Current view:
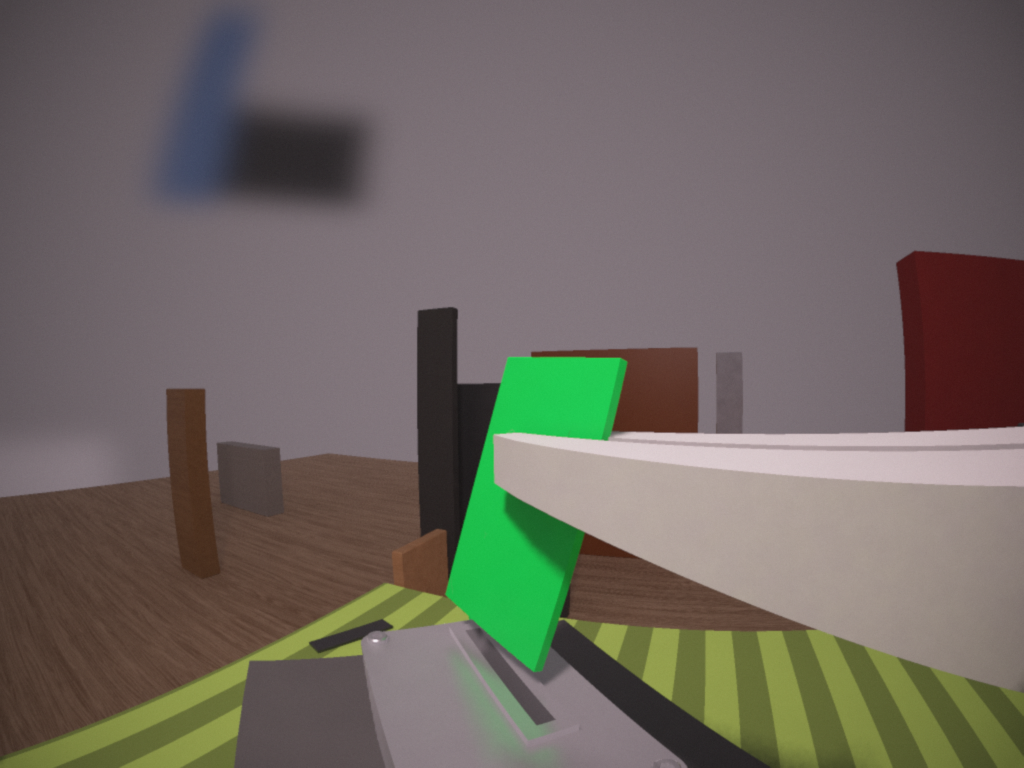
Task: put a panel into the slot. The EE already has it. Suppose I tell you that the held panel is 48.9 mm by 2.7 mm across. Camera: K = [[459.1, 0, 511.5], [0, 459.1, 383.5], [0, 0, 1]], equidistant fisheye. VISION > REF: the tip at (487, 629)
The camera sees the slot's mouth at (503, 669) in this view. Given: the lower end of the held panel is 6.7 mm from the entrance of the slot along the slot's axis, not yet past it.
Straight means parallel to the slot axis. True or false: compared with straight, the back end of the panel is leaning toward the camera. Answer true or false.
false
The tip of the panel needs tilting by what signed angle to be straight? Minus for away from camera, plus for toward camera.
-5°
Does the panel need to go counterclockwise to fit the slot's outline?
No
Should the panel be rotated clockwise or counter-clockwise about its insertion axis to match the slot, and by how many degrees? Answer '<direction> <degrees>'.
clockwise 11
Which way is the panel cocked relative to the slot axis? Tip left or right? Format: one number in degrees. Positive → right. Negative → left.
-15
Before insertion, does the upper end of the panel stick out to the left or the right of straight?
right
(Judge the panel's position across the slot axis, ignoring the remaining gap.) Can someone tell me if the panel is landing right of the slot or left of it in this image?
It's landing left of it.
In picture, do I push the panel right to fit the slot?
Yes
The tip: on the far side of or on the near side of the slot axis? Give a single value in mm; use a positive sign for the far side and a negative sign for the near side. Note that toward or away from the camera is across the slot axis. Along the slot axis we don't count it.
+11.8
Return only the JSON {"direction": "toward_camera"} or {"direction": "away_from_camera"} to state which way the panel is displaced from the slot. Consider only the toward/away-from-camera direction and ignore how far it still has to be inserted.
{"direction": "away_from_camera"}
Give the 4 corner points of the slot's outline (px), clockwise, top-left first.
(465, 630), (479, 627), (555, 719), (536, 725)
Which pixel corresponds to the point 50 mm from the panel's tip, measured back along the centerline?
(531, 468)
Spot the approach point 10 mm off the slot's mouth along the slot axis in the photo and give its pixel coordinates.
(502, 640)
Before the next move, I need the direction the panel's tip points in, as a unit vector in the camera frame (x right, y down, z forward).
[-0.25, 0.96, -0.11]
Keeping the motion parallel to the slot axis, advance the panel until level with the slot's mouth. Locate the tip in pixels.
(487, 648)
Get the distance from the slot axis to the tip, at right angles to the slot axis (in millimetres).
12.6 mm
